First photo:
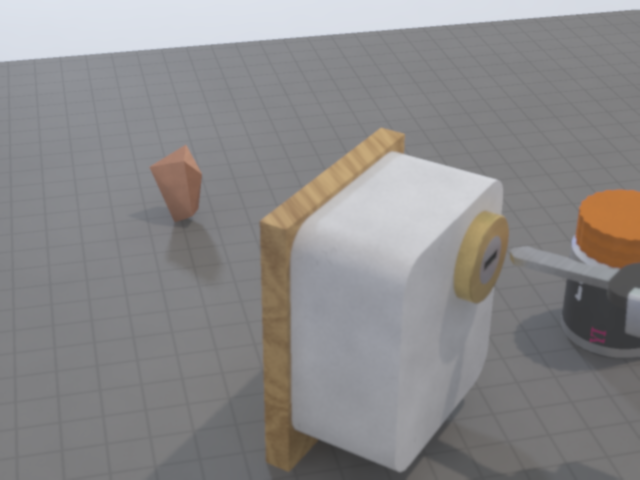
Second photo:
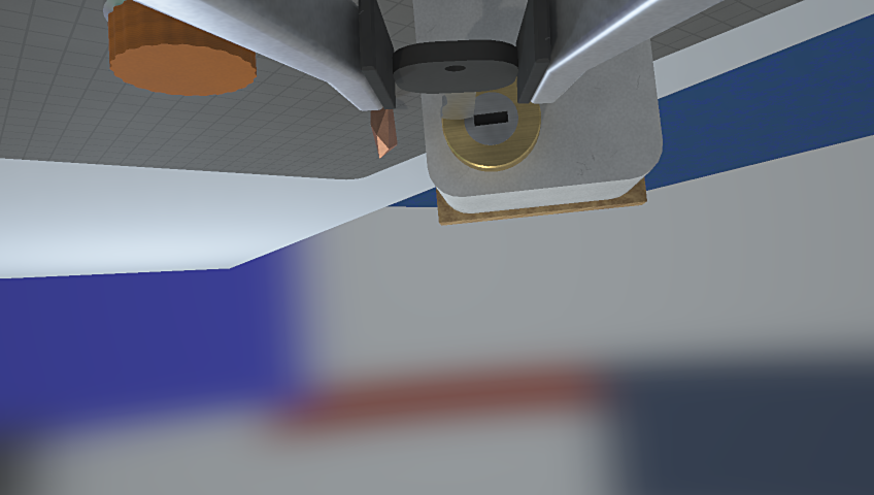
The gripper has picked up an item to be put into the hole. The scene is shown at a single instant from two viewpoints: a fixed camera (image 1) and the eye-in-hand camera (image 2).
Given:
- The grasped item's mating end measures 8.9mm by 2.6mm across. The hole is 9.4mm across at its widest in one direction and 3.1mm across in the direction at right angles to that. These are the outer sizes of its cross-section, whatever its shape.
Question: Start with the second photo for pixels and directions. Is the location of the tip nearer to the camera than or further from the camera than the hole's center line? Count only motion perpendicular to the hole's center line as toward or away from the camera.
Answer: Further
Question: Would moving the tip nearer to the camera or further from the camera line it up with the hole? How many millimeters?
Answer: Nearer, 2.4 mm
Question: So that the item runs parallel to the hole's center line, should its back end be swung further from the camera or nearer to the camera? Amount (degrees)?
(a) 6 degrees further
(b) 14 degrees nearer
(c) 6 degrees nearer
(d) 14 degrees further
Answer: a
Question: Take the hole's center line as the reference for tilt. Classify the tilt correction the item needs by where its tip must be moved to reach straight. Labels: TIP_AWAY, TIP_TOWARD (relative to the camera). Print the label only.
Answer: TIP_TOWARD
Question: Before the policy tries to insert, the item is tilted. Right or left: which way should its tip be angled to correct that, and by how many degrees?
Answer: Right, 4 degrees
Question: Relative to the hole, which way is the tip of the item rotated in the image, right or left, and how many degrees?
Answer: Left, 4 degrees
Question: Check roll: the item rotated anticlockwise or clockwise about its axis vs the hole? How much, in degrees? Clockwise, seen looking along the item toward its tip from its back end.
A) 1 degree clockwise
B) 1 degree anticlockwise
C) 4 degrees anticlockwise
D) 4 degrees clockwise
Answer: D
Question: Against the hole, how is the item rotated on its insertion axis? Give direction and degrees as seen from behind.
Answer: Clockwise 4°
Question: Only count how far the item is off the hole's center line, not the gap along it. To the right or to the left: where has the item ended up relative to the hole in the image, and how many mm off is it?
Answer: To the left, 8.8 mm
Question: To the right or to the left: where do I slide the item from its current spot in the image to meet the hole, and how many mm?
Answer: To the right, 8.8 mm
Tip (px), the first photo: (511, 253)
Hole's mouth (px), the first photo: (490, 260)
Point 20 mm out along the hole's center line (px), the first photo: (554, 279)
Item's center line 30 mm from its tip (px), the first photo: (605, 276)
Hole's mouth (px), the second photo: (491, 118)
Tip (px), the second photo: (456, 114)
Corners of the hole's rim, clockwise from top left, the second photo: (473, 115), (507, 111), (508, 122), (474, 126)
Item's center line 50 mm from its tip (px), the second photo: (455, 62)
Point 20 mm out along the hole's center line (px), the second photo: (487, 95)
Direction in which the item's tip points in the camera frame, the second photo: [0.04, -0.02, 1.00]
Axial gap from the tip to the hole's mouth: 3.1 mm
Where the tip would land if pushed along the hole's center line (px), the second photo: (457, 117)
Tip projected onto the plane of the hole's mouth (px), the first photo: (502, 250)
